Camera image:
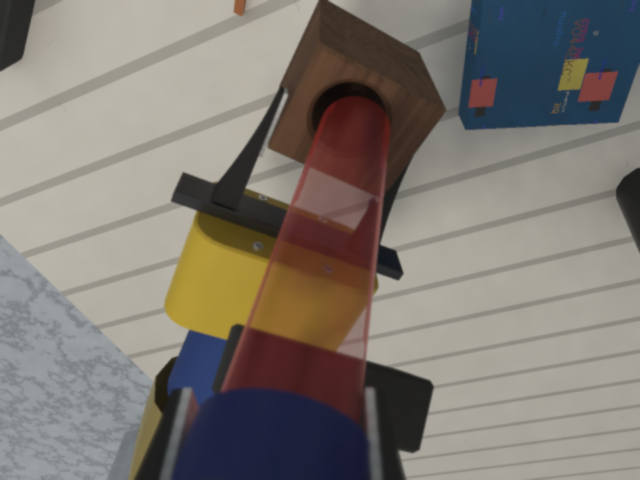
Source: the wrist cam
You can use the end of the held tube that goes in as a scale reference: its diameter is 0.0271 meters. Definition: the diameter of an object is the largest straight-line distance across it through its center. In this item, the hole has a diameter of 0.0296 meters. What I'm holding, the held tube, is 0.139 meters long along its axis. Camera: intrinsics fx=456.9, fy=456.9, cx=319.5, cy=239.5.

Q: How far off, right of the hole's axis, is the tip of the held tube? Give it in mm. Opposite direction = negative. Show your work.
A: Tip at [355, 129], hole at [349, 120]
Gap along the axis ≈ 3.9 mm
Pushed straight in, it lands at [354, 124]
Its miss has a component of 5.2 px right
Scale that way ≈ 2.55 px/mm
Offset = 5.2 / 2.55 = 2.0 mm
Answer: 2.0
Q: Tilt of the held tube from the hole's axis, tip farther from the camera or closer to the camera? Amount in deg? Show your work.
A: Tip at [355, 129]
50 mm back along its center line: [337, 203]
If it were straight, that would be at [363, 205]
The difference has a component of 3.3 px closer to the camera
At about 2.66 px/mm, that's 3.3 / 2.66 = 1.2 mm
Its rear end leans asin(1.2 / 50) = 1° that way, so its tip points farther from the camera
Answer: 1 degree farther
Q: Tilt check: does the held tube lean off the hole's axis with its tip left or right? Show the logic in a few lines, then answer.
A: Tip at [355, 129]
50 mm back along its center line: [337, 203]
If it were straight, that would be at [363, 205]
The difference has a component of 25.5 px left
At about 3.29 px/mm, that's 25.5 / 3.29 = 7.8 mm
Its rear end leans asin(7.8 / 50) = 9° that way, so its tip points right
Answer: Right
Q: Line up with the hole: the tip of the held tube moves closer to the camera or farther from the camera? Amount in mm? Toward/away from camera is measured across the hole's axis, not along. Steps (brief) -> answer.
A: Tip at [355, 129], hole at [349, 120]
Gap along the axis ≈ 3.9 mm
Pushed straight in, it lands at [354, 124]
Its miss has a component of 4.2 px farther from the camera
Scale that way ≈ 2.35 px/mm
Offset = 4.2 / 2.35 = 1.8 mm
Answer: 1.8 mm closer
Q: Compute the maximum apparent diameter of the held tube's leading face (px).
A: 63
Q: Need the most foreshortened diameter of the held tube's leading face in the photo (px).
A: 57
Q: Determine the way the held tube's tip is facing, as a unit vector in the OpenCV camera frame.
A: [0.16, -0.64, 0.75]
